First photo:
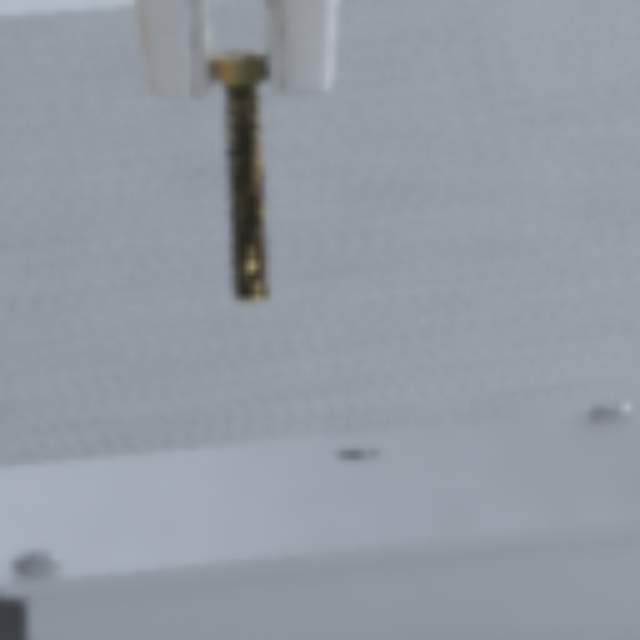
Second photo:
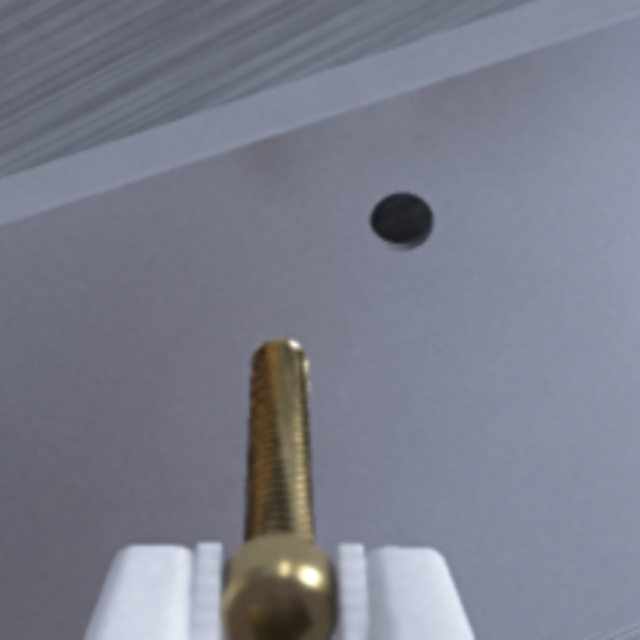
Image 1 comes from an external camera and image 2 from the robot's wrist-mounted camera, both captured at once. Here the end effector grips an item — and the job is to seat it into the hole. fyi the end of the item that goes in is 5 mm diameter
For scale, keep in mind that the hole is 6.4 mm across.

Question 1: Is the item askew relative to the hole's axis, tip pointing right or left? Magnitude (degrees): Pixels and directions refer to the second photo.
0°
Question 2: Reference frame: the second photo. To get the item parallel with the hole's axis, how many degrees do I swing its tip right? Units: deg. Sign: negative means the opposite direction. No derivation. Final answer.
0
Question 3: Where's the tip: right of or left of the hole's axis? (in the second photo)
Left
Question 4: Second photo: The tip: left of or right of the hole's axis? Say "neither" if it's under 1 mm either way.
Left
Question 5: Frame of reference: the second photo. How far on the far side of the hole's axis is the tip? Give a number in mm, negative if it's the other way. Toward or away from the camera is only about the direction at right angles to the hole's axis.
1.8
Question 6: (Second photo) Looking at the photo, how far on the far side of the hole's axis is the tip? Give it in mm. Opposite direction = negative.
1.8
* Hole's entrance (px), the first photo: [355, 454]
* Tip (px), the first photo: [251, 299]
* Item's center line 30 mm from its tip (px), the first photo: [239, 57]
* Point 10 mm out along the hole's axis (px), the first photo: [352, 376]
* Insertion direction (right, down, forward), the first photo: [0.03, 0.95, 0.30]
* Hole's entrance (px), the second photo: [401, 222]
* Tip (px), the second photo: [278, 362]
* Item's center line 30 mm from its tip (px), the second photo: [279, 613]
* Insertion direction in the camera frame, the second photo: [-0.01, -0.27, 0.96]
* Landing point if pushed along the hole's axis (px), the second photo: [278, 250]
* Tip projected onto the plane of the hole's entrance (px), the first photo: [258, 461]
